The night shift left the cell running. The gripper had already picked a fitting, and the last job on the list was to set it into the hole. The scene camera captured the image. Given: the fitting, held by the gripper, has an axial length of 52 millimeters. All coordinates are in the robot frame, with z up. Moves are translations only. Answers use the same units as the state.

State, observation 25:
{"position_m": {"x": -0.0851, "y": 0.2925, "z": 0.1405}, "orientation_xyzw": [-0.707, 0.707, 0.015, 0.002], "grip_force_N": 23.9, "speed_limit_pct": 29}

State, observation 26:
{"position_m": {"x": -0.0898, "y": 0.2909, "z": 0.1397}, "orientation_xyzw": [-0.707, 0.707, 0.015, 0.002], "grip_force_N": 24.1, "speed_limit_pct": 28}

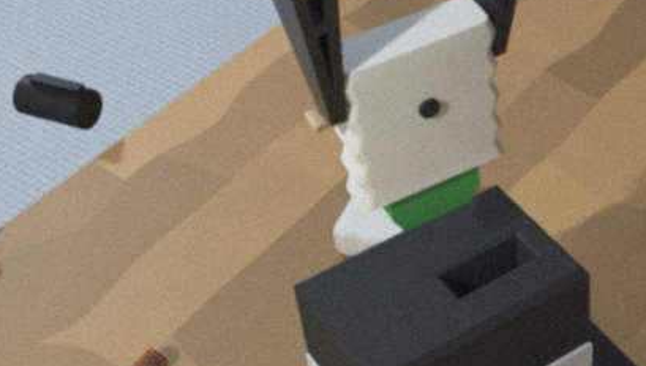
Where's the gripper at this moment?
{"x": -0.0898, "y": 0.2909, "z": 0.1397}
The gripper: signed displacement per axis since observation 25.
{"x": -0.0047, "y": -0.0016, "z": -0.0008}
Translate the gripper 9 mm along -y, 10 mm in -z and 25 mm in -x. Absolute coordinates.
{"x": -0.1148, "y": 0.2819, "z": 0.1297}
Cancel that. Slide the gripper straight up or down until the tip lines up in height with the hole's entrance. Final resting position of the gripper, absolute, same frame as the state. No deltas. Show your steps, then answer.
Now at {"x": -0.0898, "y": 0.2909, "z": 0.1397}
Move by {"x": 0.0000, "y": 0.0000, "z": -0.0266}
x: -0.0898 + 0.0000 = -0.0898
y: 0.2909 + 0.0000 = 0.2909
z: 0.1397 - 0.0266 = 0.1131
So: {"x": -0.0898, "y": 0.2909, "z": 0.1131}
